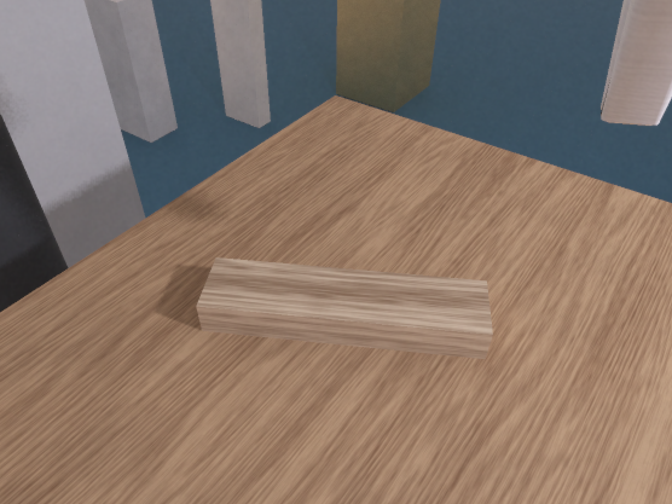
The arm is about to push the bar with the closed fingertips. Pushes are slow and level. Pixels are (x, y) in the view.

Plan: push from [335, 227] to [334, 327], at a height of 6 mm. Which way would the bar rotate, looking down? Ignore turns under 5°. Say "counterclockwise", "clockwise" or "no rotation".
counterclockwise
